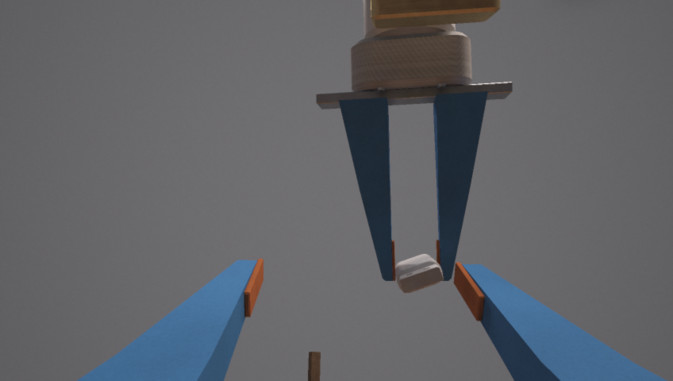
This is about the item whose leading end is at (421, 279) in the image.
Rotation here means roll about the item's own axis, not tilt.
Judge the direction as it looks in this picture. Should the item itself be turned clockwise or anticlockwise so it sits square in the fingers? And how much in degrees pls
19° clockwise

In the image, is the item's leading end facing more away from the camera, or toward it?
toward

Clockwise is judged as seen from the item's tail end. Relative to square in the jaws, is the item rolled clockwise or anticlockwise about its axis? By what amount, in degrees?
19° clockwise
